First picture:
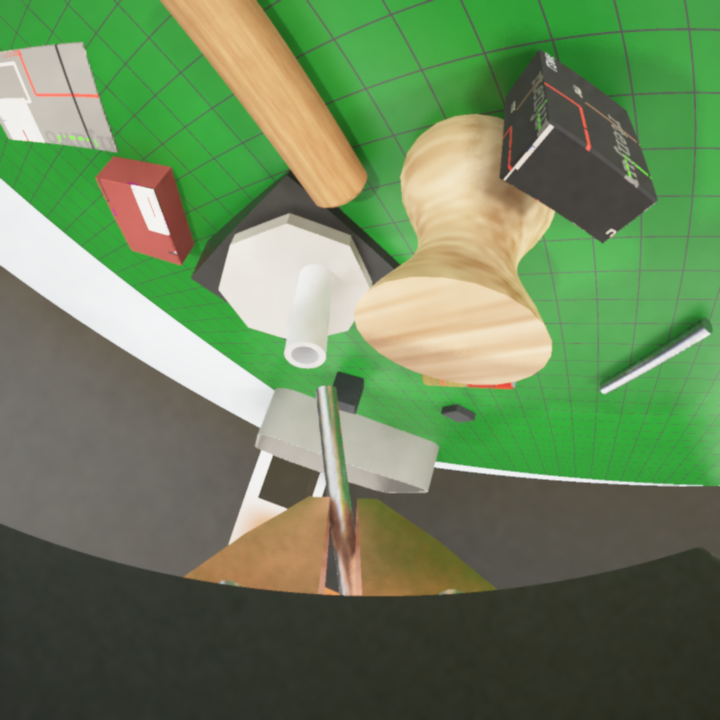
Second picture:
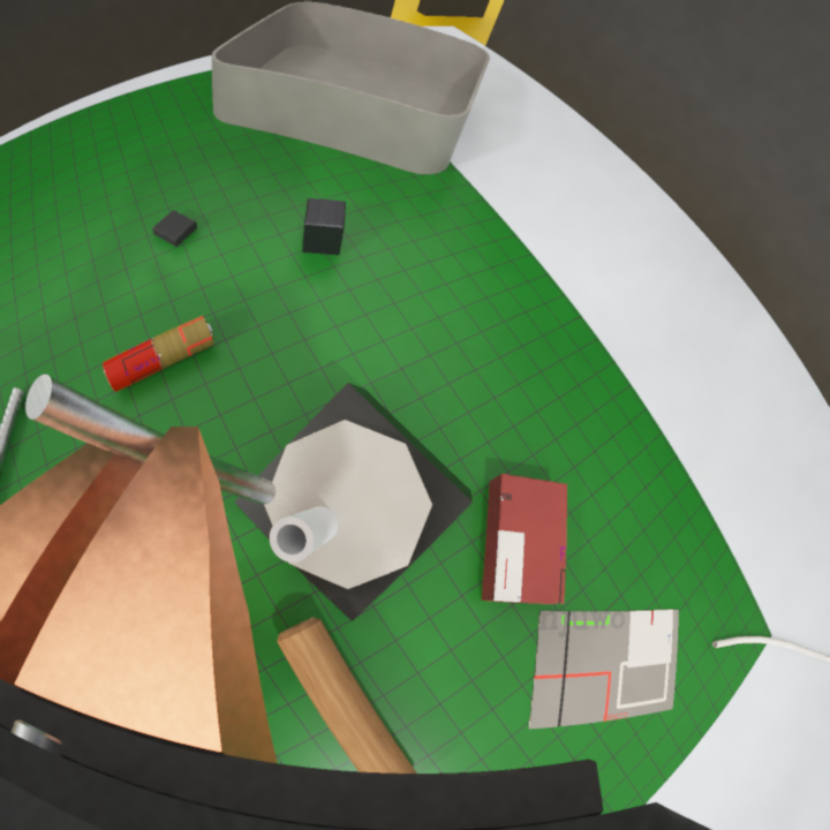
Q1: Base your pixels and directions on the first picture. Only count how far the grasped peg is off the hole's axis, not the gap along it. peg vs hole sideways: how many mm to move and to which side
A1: 7.8 mm, left
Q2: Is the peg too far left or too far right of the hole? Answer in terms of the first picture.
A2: right
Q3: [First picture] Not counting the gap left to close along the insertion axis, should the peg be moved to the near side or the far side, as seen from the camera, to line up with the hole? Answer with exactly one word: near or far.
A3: near
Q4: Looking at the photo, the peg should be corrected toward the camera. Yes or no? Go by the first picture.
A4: Yes
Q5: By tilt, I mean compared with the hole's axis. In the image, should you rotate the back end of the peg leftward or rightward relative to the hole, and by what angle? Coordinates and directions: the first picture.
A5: Leftward, 11°
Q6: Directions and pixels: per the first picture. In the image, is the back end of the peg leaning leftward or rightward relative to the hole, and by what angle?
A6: Rightward, 11°
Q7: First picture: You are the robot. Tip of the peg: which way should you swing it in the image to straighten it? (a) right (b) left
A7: a
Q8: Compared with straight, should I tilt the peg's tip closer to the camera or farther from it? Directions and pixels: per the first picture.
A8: Farther from the camera.
